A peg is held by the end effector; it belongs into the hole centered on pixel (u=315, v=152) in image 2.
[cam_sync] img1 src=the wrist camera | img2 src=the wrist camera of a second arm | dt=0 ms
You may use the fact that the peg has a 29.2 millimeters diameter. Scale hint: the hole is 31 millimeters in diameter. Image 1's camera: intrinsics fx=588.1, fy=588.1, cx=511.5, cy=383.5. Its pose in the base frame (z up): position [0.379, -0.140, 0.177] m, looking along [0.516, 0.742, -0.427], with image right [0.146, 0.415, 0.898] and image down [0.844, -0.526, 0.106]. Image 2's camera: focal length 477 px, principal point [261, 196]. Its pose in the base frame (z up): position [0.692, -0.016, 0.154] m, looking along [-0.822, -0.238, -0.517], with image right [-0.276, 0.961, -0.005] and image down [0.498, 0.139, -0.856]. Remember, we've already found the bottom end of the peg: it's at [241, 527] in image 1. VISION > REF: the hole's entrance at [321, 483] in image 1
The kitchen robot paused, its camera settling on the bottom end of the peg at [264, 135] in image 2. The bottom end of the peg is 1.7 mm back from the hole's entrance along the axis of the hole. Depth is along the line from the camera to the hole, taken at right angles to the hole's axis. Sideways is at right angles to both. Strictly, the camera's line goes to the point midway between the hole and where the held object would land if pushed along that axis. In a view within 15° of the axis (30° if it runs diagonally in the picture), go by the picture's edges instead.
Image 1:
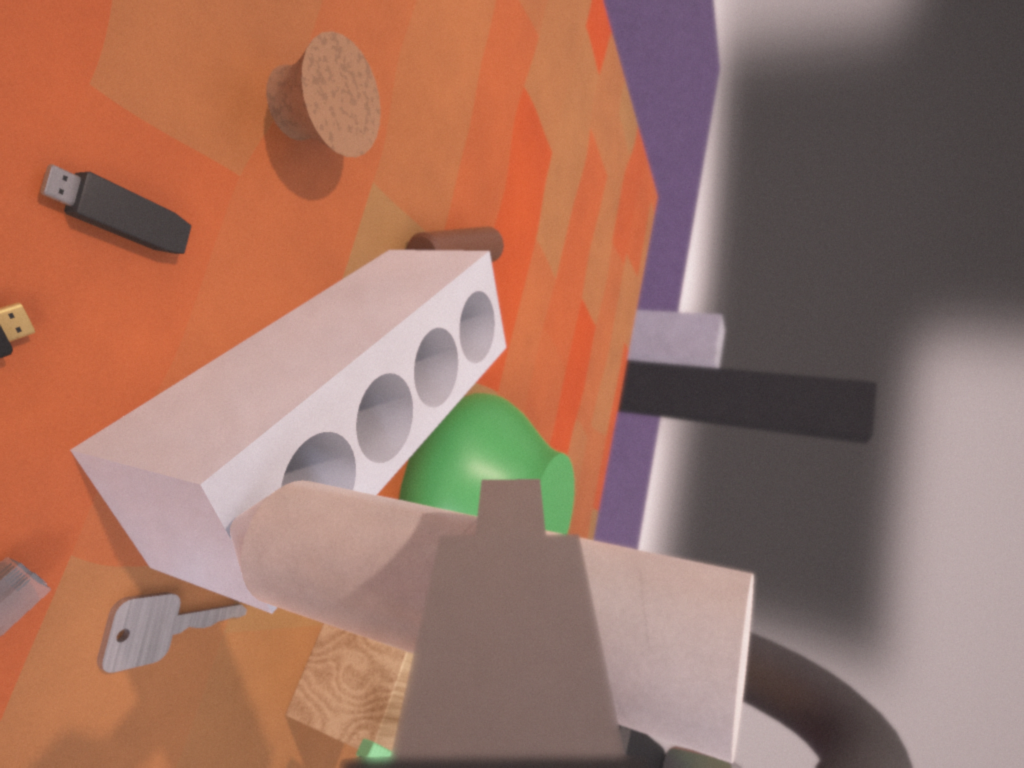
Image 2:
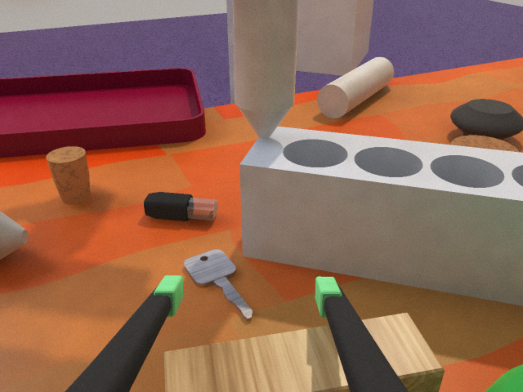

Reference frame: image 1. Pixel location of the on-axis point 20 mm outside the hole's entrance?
[374, 495]
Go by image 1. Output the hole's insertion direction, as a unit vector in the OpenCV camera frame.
[-0.90, -0.11, 0.43]
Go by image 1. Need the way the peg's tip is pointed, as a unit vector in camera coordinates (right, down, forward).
[-0.90, -0.08, 0.43]
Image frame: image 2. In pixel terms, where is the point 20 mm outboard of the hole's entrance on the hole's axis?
[317, 113]
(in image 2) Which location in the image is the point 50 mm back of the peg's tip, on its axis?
[265, 33]
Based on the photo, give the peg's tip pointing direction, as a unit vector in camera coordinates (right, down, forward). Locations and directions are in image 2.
[-0.01, 0.87, 0.50]
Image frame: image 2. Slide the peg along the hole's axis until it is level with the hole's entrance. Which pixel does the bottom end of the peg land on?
[264, 138]
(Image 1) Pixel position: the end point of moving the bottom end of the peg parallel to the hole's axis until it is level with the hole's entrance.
[237, 526]
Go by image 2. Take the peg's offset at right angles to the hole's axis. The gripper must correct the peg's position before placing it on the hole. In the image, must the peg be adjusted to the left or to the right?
To the right
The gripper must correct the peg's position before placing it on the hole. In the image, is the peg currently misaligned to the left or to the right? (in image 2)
To the left
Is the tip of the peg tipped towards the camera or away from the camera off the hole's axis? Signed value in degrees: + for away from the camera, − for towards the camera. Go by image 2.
-1.1
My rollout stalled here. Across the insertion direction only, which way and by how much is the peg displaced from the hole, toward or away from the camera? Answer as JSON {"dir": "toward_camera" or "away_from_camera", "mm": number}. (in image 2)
{"dir": "away_from_camera", "mm": 16}
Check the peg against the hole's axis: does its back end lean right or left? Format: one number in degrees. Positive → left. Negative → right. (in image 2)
-0.6
